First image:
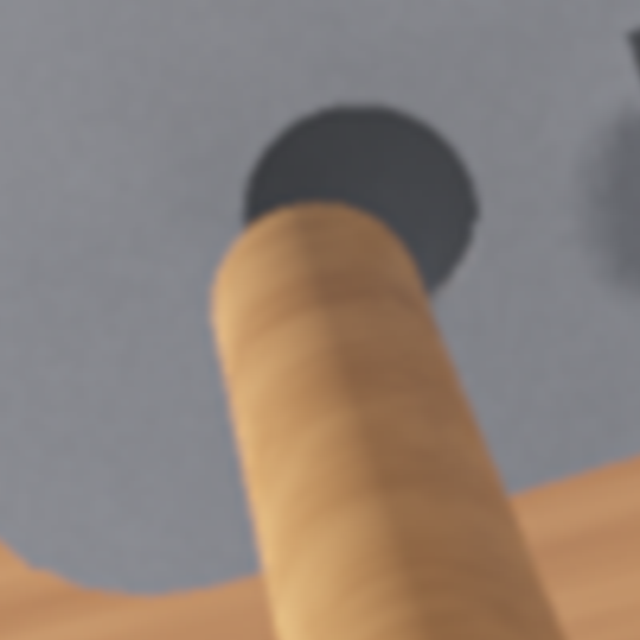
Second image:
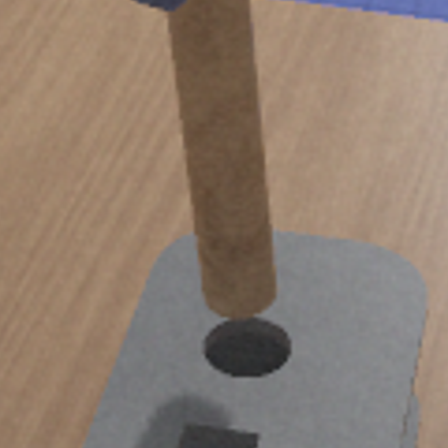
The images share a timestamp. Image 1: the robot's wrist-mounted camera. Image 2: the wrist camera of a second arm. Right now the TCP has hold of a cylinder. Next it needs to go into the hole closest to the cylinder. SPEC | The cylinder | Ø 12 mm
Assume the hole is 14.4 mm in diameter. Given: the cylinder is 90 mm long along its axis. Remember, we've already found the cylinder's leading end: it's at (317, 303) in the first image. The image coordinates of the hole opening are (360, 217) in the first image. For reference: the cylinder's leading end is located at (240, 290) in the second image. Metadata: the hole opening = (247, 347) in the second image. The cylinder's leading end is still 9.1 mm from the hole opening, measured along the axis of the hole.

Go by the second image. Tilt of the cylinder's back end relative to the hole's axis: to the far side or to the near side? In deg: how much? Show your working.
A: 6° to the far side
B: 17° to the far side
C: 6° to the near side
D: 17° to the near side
If it were straight, the cylinder would be seen about 49° from end-on
It's seen about 43° from end-on
Its back end leans 49 - 43 = 6° to the near side, so its tip points to the far side
So: C
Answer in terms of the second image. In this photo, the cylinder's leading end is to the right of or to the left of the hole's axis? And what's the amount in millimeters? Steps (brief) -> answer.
Tip at (240, 290), hole at (247, 347)
Gap along the axis ≈ 9.1 mm
Pushed straight in, it lands at (240, 333)
Its miss has a component of 7.3 px left
Scale that way ≈ 6.17 px/mm
Offset = 7.3 / 6.17 = 1.2 mm
So: 1.2 mm left
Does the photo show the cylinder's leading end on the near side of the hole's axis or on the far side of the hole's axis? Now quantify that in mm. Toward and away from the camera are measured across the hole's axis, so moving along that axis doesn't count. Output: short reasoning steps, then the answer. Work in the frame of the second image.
The second image: tip at (240, 290), hole at (247, 347)
The first image: tip at (317, 303), hole at (360, 217)
Let g be the gap along the axis, d the offset away from the second image's camera, and s the offset to the right in the second image
s ≈ -1.2 mm
In the second image it looks 8.9 mm out along the axis: 0.74 g + 0.67 d = 8.9
In the first image it looks -1.7 mm across the axis (right is positive): -0.77 d - 0.63 s = -1.7
Solving: g = 9.1 mm, d = 3.2 mm
So: 3.2 mm to the far side
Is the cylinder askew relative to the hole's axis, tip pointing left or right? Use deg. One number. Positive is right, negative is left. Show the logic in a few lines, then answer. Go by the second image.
Tip at (240, 290)
50 mm back along its center line: (214, 55)
If it were straight, that would be at (240, 29)
The difference has a component of 25.8 px left
At about 6.91 px/mm, that's 25.8 / 6.91 = 3.7 mm
Its back end leans asin(3.7 / 50) = 4° that way, so its tip points right
So: 4
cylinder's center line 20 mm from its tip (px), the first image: (351, 415)
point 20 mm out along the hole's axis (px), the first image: (345, 315)
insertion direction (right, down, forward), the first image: [0.00, -0.33, 0.94]
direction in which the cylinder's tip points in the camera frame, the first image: [-0.14, -0.34, 0.93]
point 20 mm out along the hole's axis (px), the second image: (247, 251)
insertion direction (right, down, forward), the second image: [-0.02, 0.84, 0.55]
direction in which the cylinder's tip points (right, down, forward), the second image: [0.06, 0.76, 0.65]
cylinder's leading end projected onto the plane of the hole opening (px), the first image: (325, 259)
